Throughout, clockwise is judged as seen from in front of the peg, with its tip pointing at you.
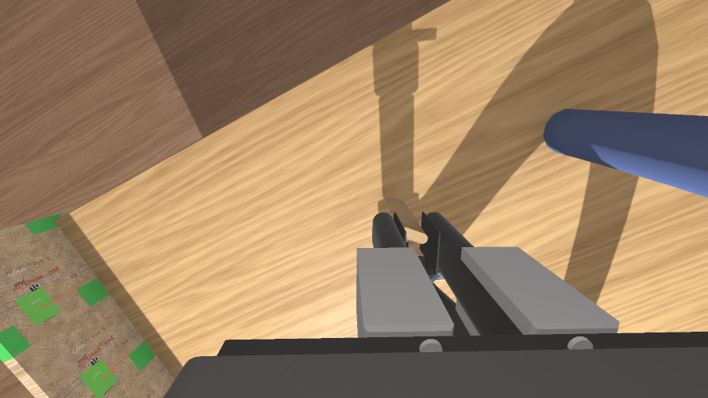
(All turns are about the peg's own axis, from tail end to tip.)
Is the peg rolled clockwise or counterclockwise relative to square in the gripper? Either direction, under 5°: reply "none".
counterclockwise
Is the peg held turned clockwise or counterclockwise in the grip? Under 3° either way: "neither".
counterclockwise
